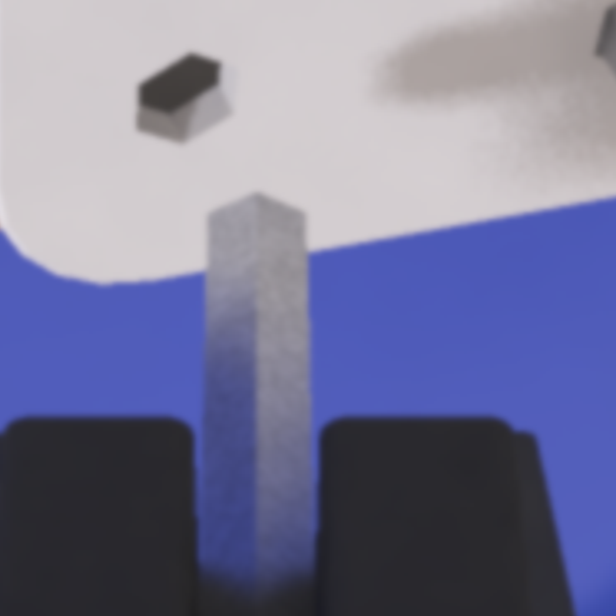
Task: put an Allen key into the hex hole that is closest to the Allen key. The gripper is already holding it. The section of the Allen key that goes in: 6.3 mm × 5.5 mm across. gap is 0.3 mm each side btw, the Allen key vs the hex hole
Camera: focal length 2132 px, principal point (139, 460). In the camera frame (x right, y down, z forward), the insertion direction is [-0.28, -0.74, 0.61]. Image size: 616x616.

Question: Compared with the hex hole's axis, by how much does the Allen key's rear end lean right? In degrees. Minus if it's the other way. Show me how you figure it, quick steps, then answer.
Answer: Tip at (256, 229)
20 mm back along its center line: (256, 502)
If it were straight, that would be at (383, 497)
The difference has a component of 115.7 px left
At about 19.98 px/mm, that's 115.7 / 19.98 = 5.8 mm
Its rear end leans asin(5.8 / 20) = 17° that way, so its tip points right
=> -17

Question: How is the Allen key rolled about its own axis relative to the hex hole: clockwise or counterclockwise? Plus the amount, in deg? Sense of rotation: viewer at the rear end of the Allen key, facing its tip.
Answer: 5 deg counterclockwise

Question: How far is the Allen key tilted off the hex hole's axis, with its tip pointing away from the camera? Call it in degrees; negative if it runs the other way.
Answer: 8
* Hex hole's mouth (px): (186, 99)
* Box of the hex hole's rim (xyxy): [135, 53, 238, 143]
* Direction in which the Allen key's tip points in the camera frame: [0.04, -0.75, 0.66]
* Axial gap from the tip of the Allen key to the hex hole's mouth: 11.0 mm
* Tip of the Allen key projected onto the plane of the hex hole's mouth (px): (197, 103)
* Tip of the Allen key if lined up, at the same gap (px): (245, 225)
